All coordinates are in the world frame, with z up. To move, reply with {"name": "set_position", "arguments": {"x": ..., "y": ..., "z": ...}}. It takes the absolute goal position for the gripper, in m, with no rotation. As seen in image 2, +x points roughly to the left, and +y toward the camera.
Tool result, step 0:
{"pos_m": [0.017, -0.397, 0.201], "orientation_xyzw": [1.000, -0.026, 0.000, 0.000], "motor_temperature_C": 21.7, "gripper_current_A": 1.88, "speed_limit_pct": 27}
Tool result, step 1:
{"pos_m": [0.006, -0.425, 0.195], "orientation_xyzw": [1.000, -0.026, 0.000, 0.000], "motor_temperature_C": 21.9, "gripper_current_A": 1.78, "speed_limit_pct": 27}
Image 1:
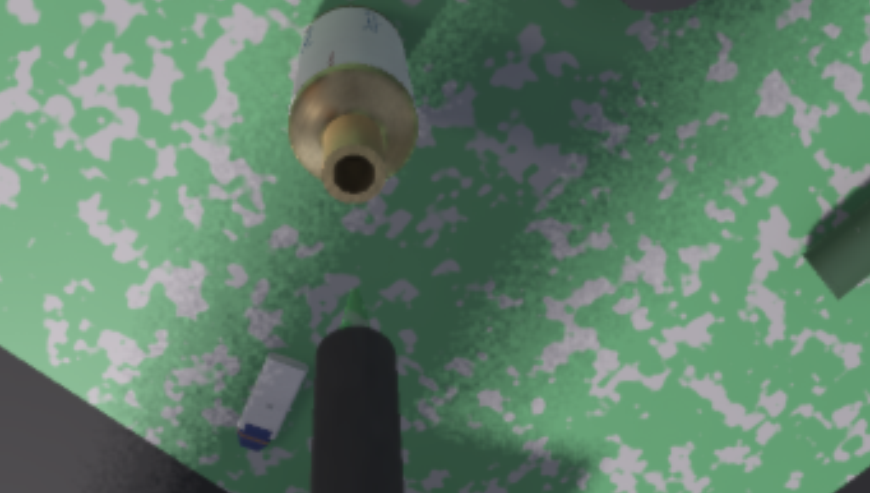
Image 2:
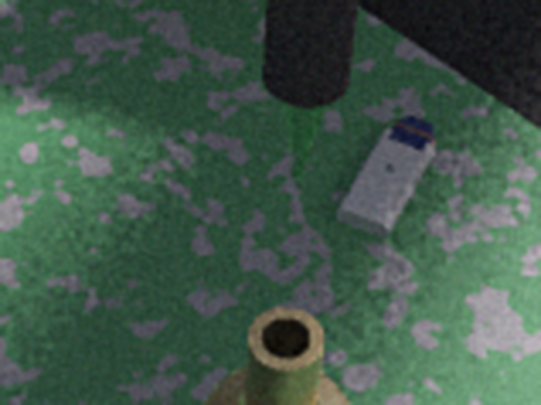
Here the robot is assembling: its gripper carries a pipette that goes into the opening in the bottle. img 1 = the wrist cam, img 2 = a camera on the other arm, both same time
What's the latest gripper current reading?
1.78 A
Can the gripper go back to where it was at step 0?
{"name": "set_position", "arguments": {"x": 0.017, "y": -0.397, "z": 0.201}}
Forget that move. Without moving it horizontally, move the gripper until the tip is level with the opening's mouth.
{"name": "set_position", "arguments": {"x": 0.006, "y": -0.425, "z": 0.169}}
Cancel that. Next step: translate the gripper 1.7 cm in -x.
{"name": "set_position", "arguments": {"x": -0.011, "y": -0.425, "z": 0.195}}
